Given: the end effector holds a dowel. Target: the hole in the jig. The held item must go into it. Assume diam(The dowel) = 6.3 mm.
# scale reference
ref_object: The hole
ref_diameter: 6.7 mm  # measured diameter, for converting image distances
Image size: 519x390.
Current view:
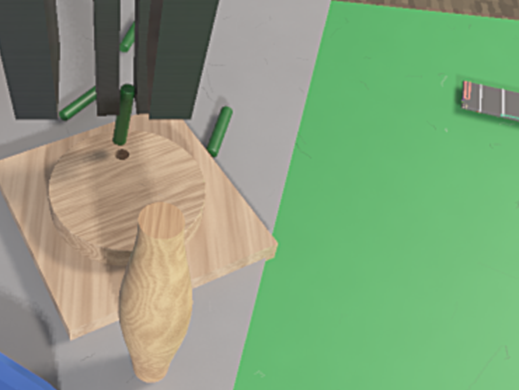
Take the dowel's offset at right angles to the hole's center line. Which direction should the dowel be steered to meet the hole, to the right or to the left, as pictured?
It should be steered to the right.

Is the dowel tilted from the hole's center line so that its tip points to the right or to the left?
Left

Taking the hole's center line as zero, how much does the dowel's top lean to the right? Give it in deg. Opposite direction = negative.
6.6

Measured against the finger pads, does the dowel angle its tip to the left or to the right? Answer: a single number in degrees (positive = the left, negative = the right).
6.6

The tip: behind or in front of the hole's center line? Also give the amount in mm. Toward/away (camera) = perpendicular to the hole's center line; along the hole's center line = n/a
1.5 mm behind

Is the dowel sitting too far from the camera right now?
Yes

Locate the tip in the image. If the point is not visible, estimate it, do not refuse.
(119, 141)

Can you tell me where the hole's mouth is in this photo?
(121, 154)

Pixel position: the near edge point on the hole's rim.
(121, 160)

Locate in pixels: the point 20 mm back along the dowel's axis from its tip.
(124, 108)

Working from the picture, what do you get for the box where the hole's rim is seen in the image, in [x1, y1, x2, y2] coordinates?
[114, 148, 129, 160]

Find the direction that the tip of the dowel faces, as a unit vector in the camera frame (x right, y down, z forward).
[-0.10, 0.68, 0.72]

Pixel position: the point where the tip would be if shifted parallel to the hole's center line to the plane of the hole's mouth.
(119, 151)

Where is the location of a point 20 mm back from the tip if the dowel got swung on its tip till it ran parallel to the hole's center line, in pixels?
(119, 108)

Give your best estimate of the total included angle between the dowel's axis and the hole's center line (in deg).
6.6
